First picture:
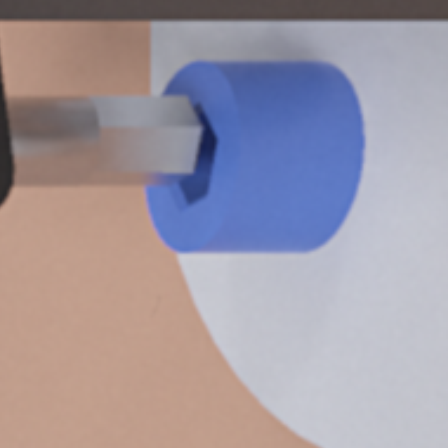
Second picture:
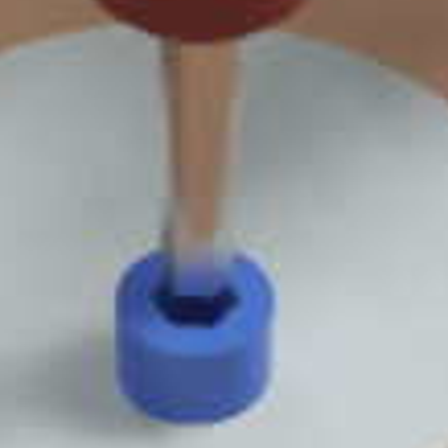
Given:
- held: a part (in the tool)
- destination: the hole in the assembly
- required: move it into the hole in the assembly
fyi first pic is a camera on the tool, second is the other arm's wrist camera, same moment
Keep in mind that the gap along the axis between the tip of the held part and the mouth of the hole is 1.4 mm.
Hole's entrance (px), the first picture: [189, 158]
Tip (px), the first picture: [183, 141]
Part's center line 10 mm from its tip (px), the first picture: [79, 141]
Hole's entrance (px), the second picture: [195, 297]
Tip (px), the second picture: [196, 276]
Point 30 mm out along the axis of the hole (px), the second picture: [197, 94]
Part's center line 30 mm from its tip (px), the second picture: [199, 72]
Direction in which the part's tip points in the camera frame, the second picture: [-0.04, 0.80, 0.60]
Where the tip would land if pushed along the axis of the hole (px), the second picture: [196, 285]
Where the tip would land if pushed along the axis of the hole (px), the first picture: [198, 141]
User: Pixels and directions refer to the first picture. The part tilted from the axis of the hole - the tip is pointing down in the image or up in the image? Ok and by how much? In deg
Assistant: 0°
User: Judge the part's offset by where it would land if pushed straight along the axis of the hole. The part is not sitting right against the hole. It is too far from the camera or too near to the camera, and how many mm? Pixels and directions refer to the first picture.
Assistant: Too near to the camera, by 1.4 mm.
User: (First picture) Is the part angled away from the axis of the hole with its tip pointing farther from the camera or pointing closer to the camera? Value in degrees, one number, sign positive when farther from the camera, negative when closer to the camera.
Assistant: 0
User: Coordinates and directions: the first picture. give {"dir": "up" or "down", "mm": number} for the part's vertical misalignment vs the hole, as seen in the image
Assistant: {"dir": "up", "mm": 1.6}
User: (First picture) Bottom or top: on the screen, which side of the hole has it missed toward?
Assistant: top
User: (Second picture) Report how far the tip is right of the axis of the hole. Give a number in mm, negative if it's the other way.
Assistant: 0.2
